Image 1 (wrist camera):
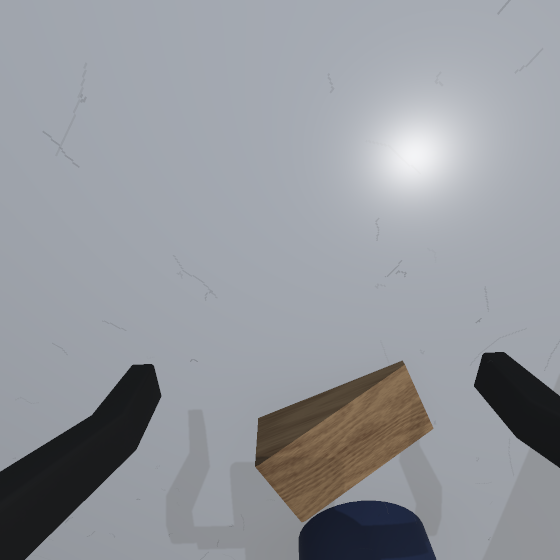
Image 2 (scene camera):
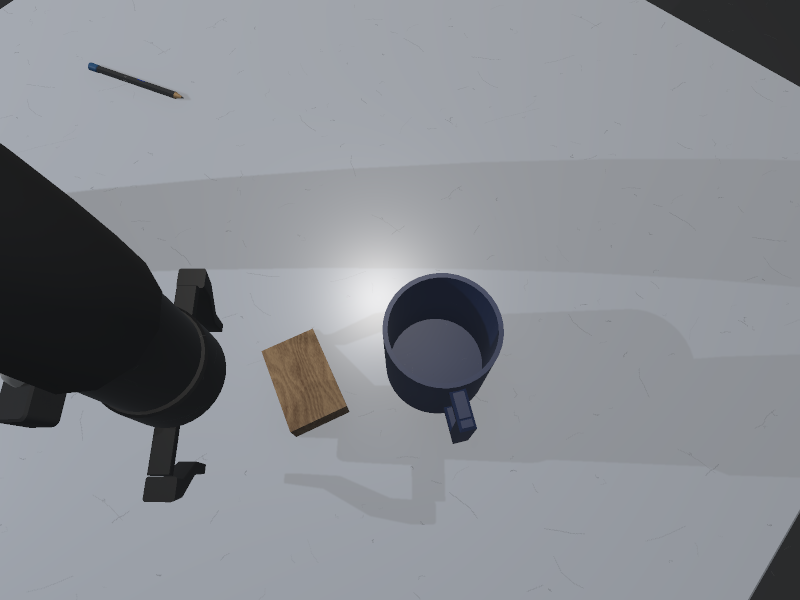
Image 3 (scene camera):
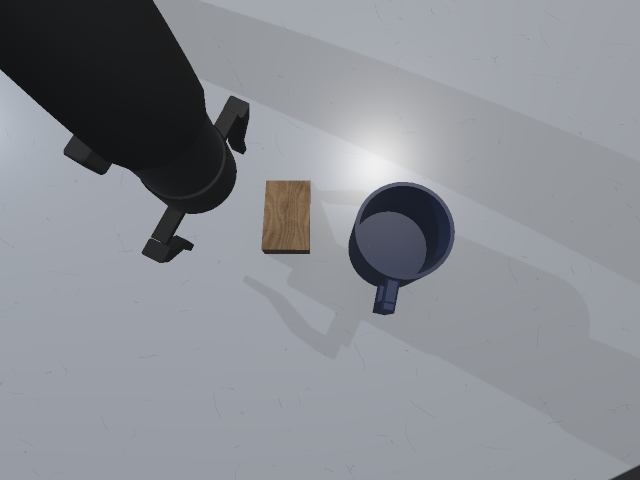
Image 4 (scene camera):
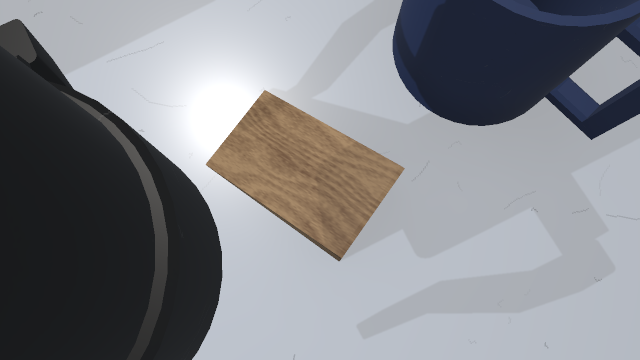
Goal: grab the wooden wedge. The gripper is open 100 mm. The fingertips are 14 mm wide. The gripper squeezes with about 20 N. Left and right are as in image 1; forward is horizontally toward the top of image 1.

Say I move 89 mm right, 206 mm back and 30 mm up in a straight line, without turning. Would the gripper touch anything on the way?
Yes
